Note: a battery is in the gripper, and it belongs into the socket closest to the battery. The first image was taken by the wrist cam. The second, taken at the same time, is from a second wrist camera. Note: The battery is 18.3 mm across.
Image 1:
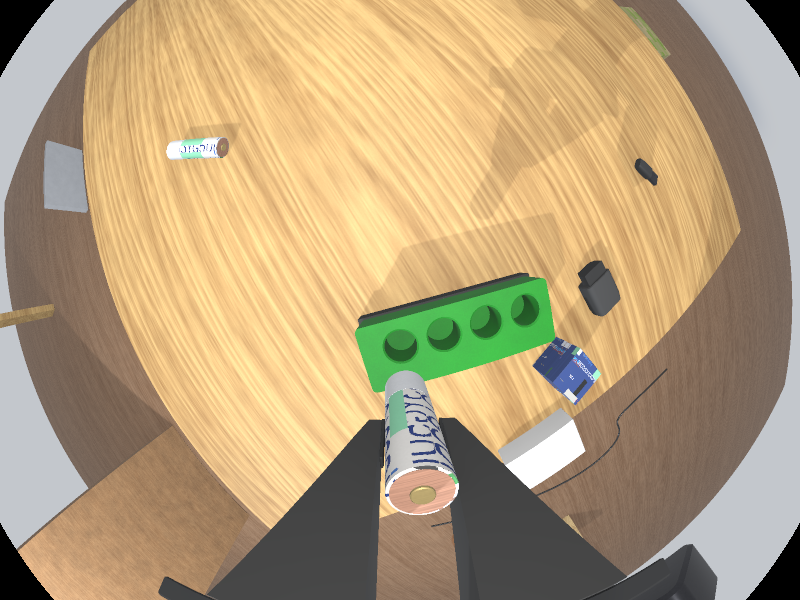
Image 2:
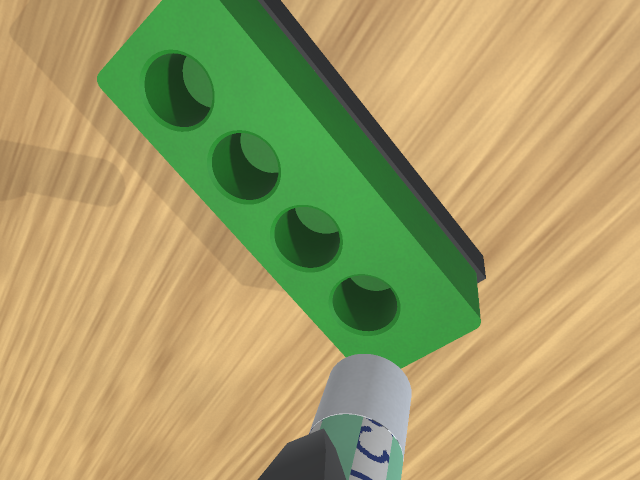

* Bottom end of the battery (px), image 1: (405, 389)
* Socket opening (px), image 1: (400, 346)
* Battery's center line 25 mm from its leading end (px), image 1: (409, 416)
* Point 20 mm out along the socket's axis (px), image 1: (400, 357)
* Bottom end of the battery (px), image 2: (369, 388)
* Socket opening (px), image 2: (364, 305)
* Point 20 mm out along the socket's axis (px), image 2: (353, 347)
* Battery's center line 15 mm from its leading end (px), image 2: (357, 436)
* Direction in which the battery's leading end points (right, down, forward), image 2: [0.23, -0.38, 0.89]
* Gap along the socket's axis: 41.0 mm
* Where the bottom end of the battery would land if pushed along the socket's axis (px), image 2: (387, 292)
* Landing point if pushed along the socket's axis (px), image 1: (404, 360)

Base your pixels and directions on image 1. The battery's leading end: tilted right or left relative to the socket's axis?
Left

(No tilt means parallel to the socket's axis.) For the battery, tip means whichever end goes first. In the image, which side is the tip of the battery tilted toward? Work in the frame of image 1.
Left

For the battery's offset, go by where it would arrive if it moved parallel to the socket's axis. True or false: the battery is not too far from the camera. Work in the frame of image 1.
False

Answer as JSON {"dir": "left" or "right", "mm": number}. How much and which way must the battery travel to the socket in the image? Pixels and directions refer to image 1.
{"dir": "left", "mm": 1.9}

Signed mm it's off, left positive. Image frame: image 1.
-1.9 mm
